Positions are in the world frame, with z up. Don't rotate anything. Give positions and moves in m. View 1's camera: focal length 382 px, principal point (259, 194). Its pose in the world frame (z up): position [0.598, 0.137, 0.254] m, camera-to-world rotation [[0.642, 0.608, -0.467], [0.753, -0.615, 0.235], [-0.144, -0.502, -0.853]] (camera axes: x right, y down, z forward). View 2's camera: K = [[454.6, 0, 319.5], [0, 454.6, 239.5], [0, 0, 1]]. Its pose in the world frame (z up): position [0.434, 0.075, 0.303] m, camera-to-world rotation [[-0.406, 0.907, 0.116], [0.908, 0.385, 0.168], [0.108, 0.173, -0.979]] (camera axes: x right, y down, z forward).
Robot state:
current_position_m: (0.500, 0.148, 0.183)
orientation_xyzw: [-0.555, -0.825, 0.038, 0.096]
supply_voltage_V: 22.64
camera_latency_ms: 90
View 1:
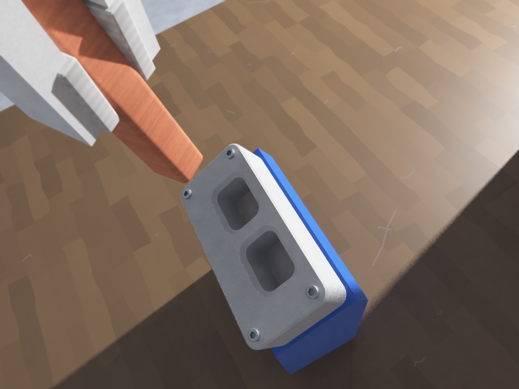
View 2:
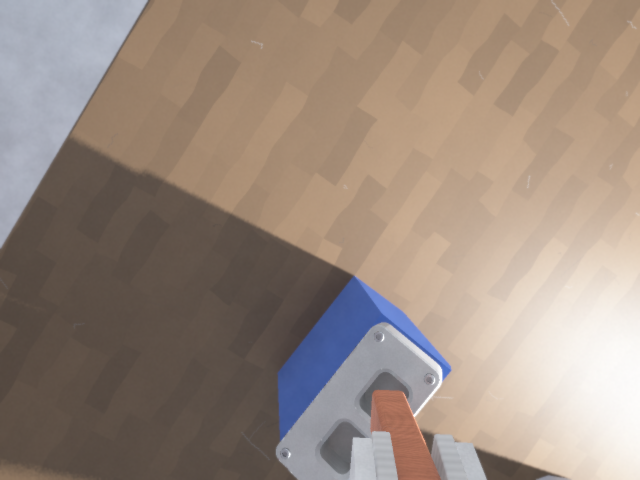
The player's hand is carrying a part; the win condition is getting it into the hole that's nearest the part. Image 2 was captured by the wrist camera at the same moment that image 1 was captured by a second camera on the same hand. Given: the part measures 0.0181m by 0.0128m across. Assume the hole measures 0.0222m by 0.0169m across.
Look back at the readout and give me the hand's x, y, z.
(0.500, 0.148, 0.183)
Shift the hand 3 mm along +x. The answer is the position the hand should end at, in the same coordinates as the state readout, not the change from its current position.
(0.503, 0.148, 0.183)
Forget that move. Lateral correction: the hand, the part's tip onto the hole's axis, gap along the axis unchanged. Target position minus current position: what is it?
(0.005, -0.004, -0.001)
